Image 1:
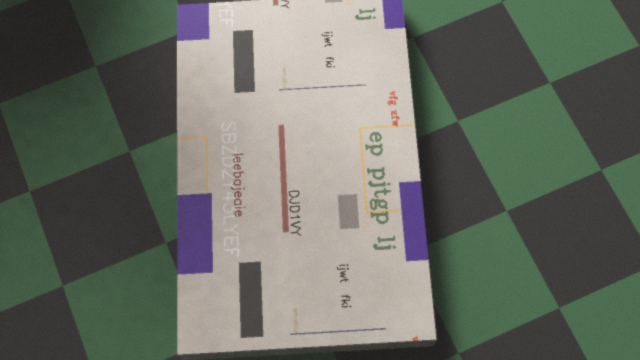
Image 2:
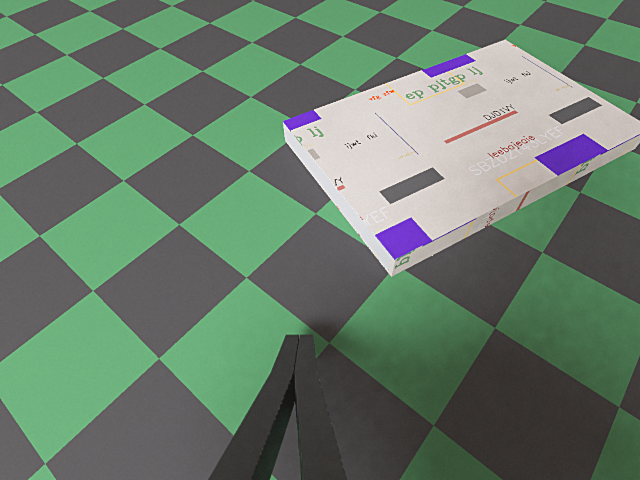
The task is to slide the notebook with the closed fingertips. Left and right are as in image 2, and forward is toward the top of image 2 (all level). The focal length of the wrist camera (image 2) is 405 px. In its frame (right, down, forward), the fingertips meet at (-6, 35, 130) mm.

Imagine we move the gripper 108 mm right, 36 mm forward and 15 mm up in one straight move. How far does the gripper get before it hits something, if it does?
All the way
